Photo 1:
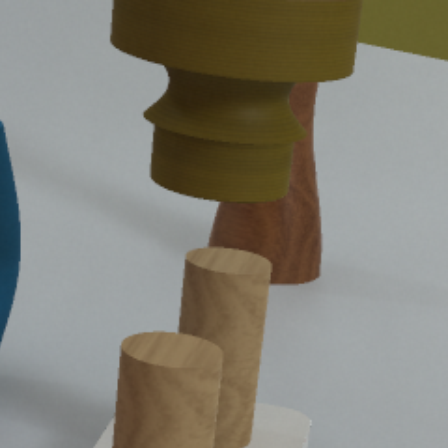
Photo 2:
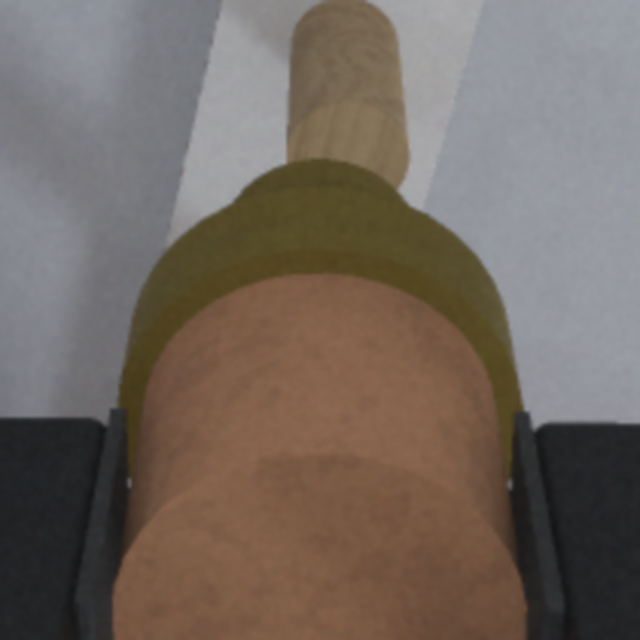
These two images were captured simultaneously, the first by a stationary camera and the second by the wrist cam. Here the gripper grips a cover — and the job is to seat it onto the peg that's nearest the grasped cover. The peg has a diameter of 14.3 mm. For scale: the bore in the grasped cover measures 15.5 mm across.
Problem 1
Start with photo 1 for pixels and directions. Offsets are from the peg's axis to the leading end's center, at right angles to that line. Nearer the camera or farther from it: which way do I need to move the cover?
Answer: Farther from it.
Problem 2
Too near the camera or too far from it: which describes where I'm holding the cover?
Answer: Too near the camera.
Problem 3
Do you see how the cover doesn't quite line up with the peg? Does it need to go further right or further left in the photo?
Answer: It needs to go further right.
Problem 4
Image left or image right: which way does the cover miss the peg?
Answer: Image left
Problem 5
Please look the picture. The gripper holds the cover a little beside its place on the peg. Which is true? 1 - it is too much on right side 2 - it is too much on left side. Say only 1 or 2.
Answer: 2
